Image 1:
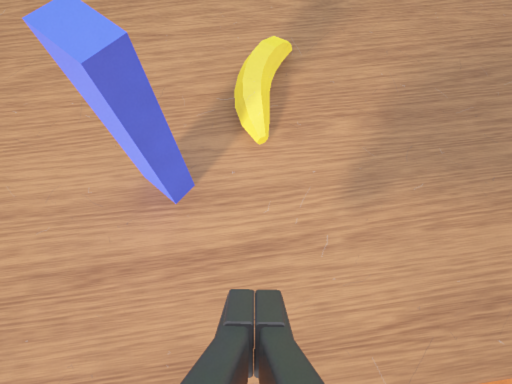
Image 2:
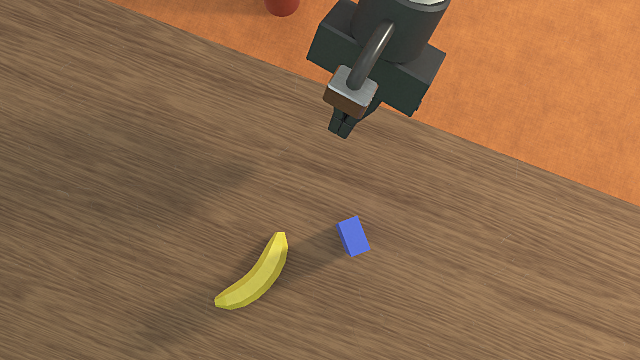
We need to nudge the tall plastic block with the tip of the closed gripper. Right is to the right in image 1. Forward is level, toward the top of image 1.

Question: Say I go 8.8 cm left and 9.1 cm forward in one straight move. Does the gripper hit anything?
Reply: Yes
